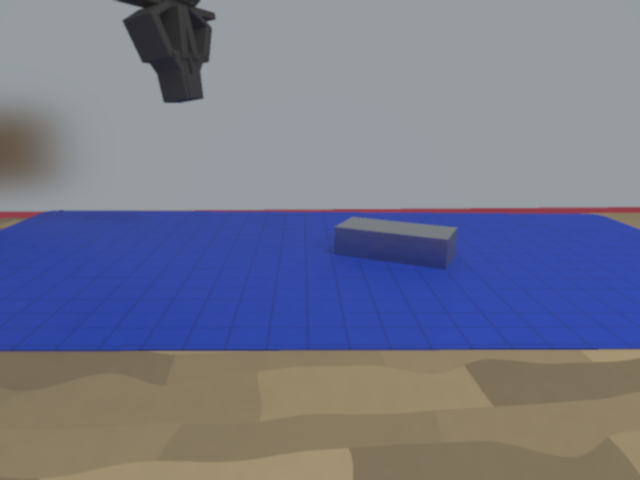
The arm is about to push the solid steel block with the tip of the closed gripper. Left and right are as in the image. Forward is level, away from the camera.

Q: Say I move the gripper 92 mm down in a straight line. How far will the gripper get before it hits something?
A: All the way
